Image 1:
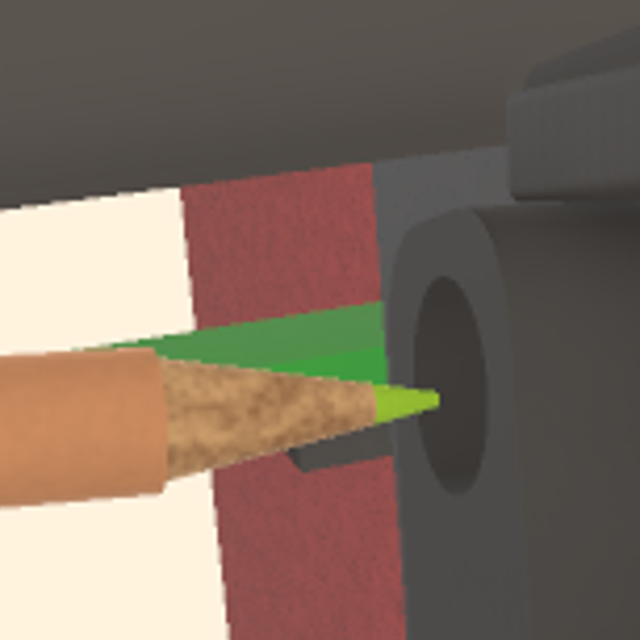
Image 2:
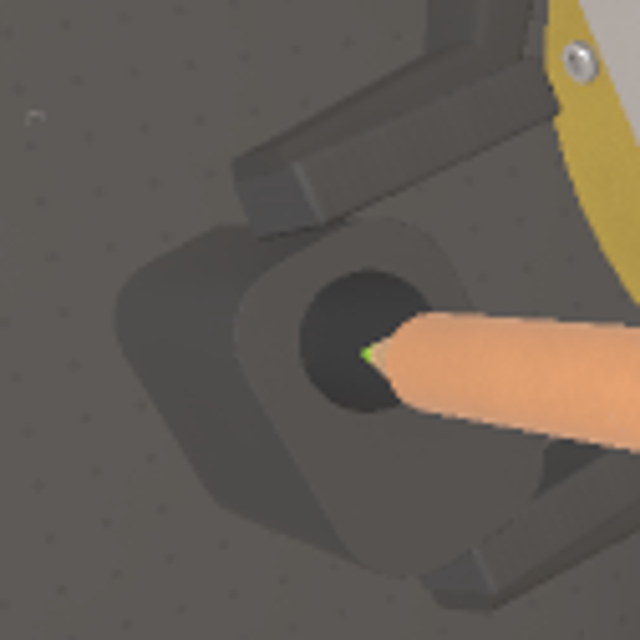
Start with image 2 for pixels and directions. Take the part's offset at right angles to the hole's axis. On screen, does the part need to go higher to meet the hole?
Yes
